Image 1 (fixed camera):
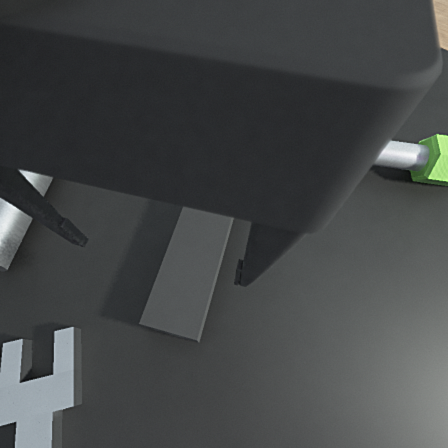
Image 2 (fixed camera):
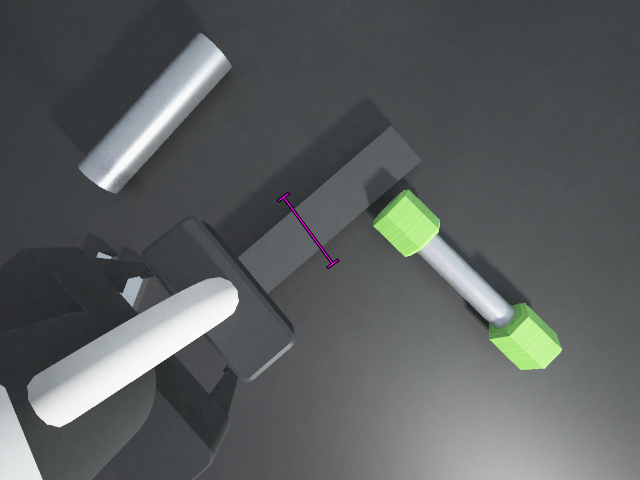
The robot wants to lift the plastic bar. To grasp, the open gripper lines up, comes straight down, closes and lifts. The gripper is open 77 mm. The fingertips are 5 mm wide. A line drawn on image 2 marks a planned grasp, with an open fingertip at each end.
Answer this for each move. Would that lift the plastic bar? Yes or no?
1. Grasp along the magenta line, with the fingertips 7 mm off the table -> Yes
